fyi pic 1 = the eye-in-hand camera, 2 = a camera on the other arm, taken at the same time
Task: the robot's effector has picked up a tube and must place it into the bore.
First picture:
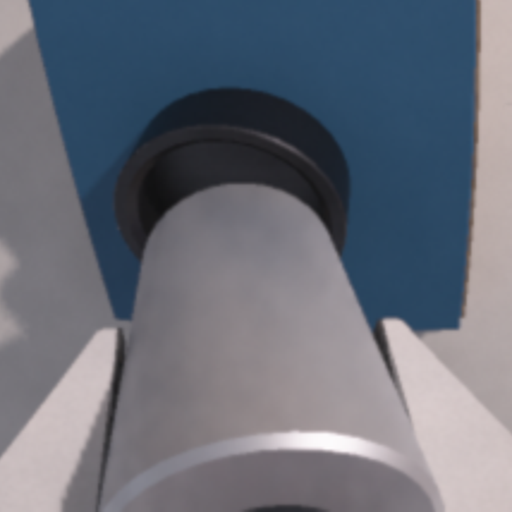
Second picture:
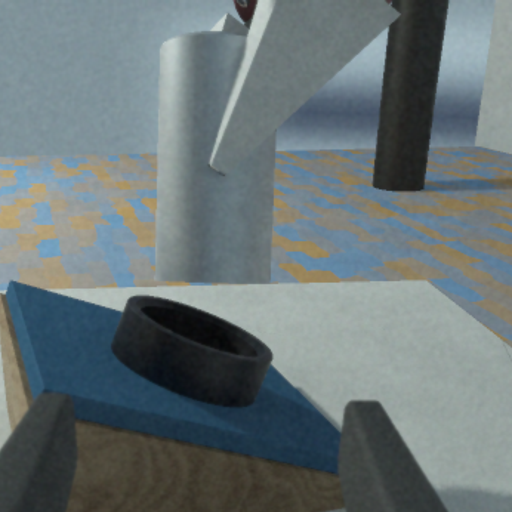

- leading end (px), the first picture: [239, 271]
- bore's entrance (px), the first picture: [226, 226]
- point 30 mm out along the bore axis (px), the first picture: [192, 327]
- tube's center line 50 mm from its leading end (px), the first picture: [258, 433]
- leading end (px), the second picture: [212, 282]
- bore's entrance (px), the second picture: [201, 326]
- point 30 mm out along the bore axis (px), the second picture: [236, 240]
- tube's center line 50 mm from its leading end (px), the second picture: [217, 124]
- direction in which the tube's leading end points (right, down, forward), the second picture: [-0.03, 0.99, 0.12]
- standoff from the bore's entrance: 14.0 mm
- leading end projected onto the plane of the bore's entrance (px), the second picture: [197, 321]
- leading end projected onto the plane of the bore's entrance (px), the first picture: [251, 227]
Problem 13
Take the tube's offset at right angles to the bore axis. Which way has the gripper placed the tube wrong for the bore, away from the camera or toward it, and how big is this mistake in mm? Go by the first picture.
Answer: Toward the camera, 1.6 mm.
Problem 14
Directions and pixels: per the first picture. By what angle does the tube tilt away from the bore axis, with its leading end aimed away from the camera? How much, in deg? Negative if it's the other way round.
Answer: 19
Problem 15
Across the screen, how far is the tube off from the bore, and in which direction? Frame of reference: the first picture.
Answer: 5.1 mm to the right
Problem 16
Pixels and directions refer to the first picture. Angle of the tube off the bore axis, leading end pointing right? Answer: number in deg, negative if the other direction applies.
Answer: -9
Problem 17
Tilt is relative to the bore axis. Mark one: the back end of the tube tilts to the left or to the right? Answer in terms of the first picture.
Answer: right
